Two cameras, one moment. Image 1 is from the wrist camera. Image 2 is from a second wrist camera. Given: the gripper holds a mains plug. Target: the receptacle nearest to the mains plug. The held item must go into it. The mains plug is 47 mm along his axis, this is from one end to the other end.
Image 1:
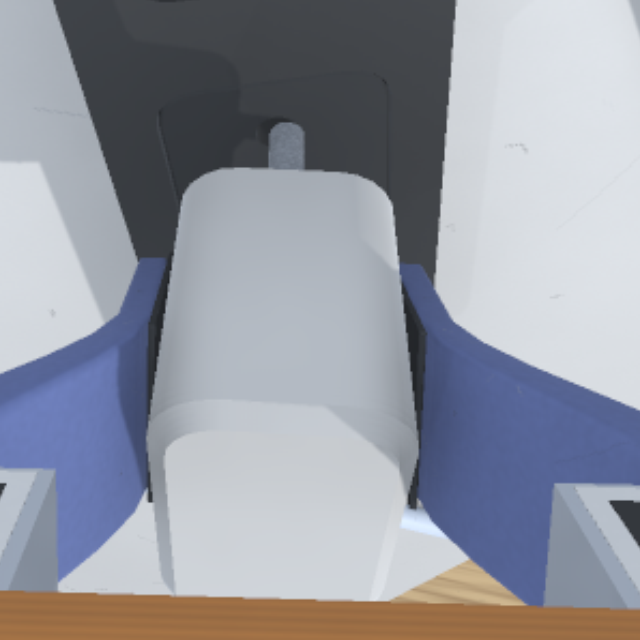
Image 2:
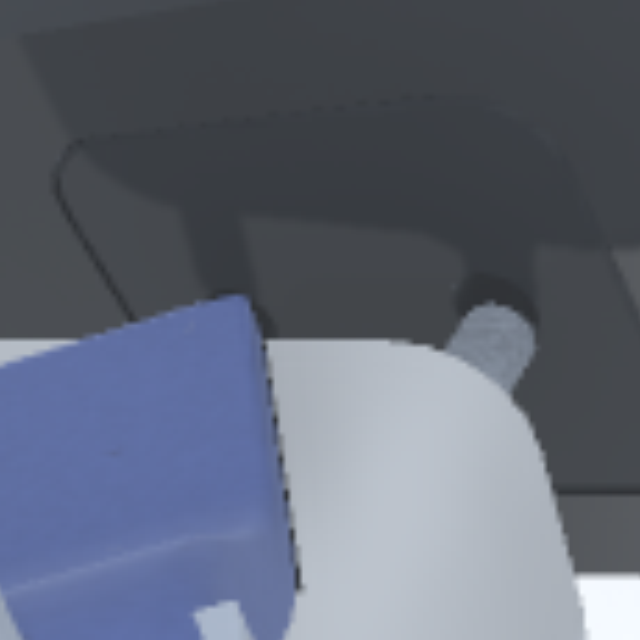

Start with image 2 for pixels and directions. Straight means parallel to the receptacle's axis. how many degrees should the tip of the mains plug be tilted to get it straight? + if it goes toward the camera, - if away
+8.9°

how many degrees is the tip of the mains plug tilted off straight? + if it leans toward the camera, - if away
-8.9°

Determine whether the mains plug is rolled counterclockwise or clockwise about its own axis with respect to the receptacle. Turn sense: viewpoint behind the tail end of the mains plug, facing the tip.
Clockwise

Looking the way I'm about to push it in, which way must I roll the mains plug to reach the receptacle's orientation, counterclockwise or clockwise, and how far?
Counterclockwise, 6.9°.

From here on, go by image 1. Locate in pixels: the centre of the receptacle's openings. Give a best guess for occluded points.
x=282, y=180

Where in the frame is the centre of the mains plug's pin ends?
x=284, y=186

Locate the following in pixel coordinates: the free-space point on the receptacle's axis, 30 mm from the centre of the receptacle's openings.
x=311, y=382

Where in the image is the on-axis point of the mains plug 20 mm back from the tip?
x=281, y=305

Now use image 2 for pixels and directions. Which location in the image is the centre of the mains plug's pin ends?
x=356, y=330

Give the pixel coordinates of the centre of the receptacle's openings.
x=361, y=316

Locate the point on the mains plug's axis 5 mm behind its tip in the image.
x=322, y=378

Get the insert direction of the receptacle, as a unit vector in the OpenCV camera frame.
[0.48, -0.70, 0.53]

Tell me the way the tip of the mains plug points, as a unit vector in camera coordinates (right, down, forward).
[0.45, -0.61, 0.66]

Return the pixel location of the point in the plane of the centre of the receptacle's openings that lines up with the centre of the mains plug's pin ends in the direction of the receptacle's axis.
x=364, y=317

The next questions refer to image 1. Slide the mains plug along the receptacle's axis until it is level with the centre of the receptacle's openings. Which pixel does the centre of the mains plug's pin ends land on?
x=283, y=180
